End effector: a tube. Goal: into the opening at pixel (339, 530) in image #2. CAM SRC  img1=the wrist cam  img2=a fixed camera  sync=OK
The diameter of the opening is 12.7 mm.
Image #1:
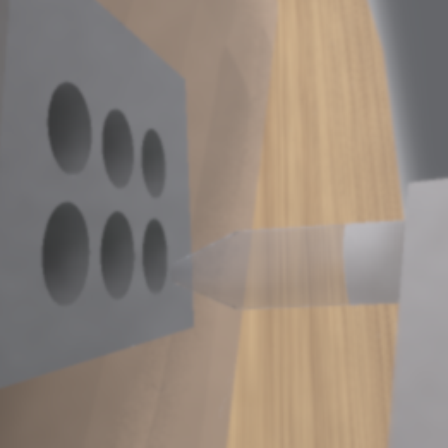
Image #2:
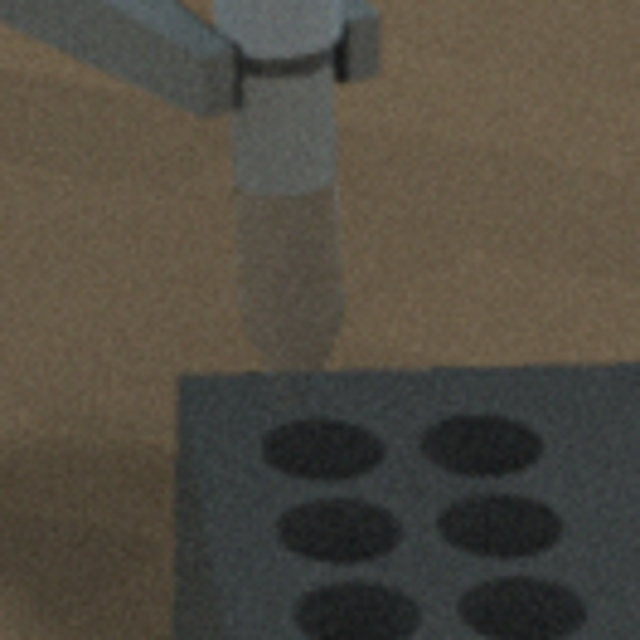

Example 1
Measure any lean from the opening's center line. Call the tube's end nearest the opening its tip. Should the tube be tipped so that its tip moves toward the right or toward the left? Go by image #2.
Its tip should move toward the left.

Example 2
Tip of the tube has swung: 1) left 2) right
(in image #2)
2

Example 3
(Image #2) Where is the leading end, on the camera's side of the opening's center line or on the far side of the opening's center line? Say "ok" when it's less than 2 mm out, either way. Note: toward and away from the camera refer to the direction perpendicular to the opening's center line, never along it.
Far side

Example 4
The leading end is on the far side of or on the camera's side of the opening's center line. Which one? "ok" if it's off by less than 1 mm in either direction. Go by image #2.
Far side

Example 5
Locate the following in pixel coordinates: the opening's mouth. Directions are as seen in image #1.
(118, 254)

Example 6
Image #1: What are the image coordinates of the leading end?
(174, 272)

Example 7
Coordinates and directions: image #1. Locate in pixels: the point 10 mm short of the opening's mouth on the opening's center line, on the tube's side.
(183, 246)

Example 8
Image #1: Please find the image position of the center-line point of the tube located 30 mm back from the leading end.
(393, 261)

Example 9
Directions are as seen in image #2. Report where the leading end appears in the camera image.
(297, 400)

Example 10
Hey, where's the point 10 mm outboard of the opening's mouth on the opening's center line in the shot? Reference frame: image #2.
(342, 441)

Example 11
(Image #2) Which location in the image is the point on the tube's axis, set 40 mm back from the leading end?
(278, 21)

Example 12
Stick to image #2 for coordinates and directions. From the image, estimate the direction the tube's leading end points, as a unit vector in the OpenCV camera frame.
[0.02, 0.88, 0.48]

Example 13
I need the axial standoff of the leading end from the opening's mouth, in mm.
10.8 mm

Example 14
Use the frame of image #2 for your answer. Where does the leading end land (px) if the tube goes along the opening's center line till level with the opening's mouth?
(294, 496)

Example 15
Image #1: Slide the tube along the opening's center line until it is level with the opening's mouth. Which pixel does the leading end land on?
(98, 282)

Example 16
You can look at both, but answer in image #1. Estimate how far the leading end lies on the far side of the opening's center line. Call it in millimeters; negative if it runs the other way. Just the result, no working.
-7.1

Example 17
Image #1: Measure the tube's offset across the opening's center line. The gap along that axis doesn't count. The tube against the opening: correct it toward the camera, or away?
away
